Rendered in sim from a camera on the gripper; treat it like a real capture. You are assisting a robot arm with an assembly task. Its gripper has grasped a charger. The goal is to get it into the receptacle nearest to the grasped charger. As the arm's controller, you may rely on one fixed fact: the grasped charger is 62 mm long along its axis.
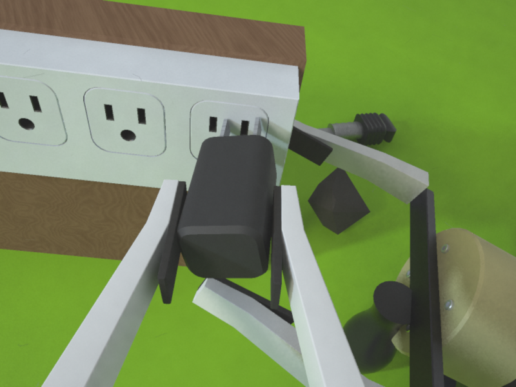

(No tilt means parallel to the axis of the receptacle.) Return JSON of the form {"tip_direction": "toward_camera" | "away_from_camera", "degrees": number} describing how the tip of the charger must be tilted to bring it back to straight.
{"tip_direction": "toward_camera", "degrees": 2}
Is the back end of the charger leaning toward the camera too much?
Yes
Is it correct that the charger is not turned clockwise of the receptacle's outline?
Yes
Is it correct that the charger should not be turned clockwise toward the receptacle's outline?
No
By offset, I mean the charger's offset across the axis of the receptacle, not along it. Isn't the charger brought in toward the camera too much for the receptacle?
Yes
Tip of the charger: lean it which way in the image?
Left
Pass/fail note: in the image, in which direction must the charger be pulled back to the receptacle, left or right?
Left
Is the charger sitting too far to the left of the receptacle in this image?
No
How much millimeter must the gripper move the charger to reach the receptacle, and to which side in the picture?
7 mm to the left
